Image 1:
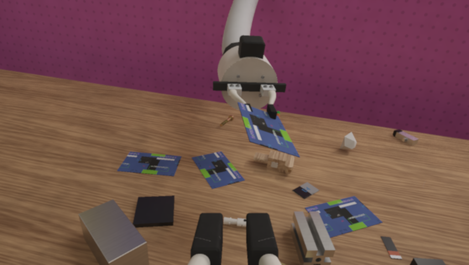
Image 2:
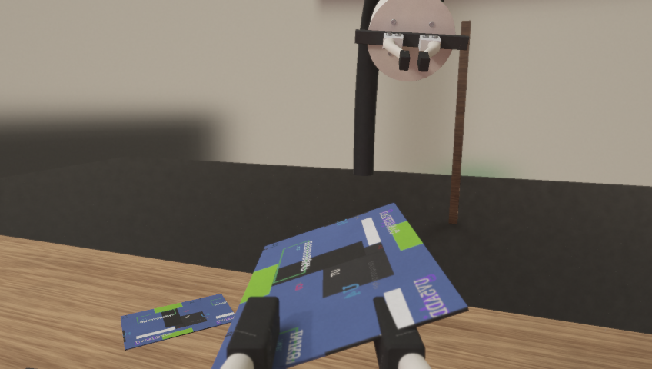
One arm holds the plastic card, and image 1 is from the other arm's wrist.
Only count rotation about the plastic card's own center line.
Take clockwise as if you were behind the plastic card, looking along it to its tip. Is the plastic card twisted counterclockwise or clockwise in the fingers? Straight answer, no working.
Counterclockwise
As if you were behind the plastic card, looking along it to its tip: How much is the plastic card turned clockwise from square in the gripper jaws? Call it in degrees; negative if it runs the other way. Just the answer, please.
-19.3
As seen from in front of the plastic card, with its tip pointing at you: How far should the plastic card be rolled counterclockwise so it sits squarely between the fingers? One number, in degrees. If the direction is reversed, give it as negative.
19.3
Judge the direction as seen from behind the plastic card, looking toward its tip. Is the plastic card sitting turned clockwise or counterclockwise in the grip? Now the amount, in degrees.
19.3° counterclockwise
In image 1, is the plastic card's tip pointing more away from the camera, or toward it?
Toward
